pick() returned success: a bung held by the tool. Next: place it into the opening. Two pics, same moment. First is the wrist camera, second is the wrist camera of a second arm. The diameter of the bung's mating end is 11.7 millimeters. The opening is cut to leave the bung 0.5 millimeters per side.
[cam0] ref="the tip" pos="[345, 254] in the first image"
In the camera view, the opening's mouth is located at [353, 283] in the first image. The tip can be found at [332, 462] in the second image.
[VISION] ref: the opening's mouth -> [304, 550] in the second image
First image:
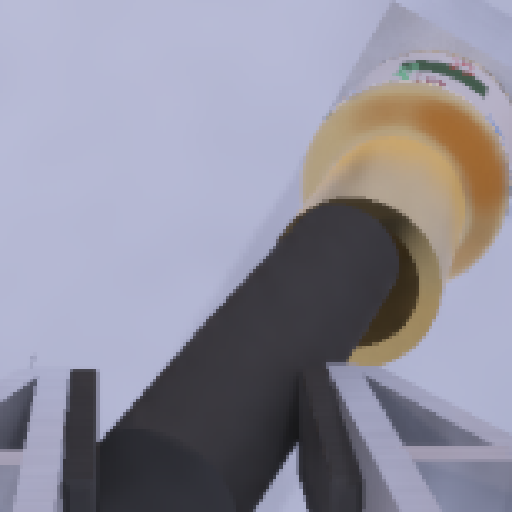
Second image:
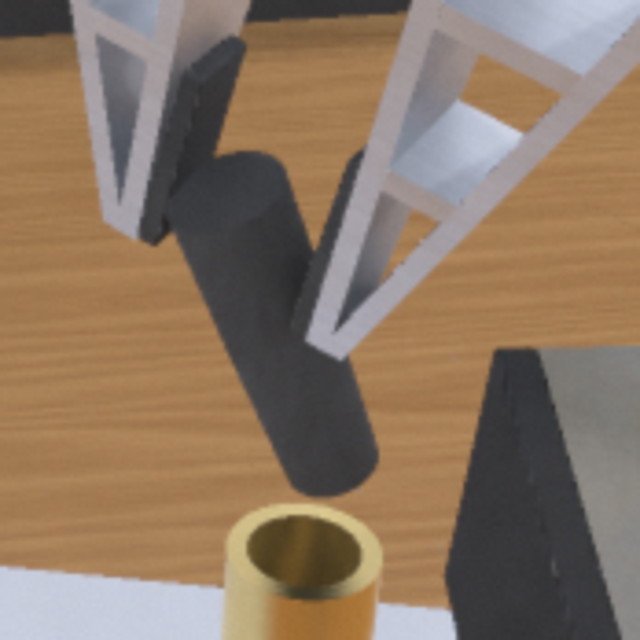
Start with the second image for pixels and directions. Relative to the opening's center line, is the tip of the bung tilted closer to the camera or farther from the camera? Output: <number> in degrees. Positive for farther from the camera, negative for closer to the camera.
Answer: 10
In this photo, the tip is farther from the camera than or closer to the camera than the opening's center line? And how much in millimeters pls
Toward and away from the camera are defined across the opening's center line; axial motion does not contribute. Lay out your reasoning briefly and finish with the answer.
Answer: The second image: tip at [332, 462], opening at [304, 550]
The first image: tip at [345, 254], opening at [353, 283]
Let g be the gap along the axis, d the offset away from the second image's camera, and s the offset to the right in the second image
s ≈ 2.1 mm
In the second image it looks 9.7 mm out along the axis: 0.78 g + 0.62 d = 9.7
In the first image it looks -2.0 mm out along the axis: 0.26 g - 0.63 d - 0.73 s = -2.0
Solving: g = 8.9 mm, d = 4.4 mm
Final answer: 4.4 mm farther
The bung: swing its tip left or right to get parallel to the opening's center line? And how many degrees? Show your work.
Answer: Tip at [332, 462]
30 mm back along its center line: [251, 256]
If it were straight, that would be at [356, 221]
The difference has a component of 100.6 px left
At about 10.1 px/mm, that's 100.6 / 10.1 = 10.0 mm
Its rear end leans asin(10.0 / 30) = 19° that way, so its tip points right
Final answer: 19 degrees left
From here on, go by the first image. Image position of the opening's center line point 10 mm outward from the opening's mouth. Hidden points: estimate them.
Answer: [340, 308]
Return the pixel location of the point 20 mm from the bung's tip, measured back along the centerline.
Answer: [259, 368]
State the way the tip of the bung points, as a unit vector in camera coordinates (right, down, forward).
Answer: [0.43, -0.40, 0.81]
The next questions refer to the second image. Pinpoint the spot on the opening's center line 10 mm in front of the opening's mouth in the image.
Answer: [310, 476]
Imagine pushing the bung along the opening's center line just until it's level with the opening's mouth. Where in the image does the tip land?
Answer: [326, 528]
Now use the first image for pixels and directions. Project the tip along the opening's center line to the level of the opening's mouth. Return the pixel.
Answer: [356, 234]
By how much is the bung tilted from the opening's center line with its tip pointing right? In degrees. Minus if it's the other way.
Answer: 14
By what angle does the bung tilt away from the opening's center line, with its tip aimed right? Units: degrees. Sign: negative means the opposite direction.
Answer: 14
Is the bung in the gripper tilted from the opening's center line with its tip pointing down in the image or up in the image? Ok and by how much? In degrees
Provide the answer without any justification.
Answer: 17 degrees up
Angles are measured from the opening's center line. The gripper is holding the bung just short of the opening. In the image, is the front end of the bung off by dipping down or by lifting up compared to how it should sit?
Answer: up
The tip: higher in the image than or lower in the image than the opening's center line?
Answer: higher
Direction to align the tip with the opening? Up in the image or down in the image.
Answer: down
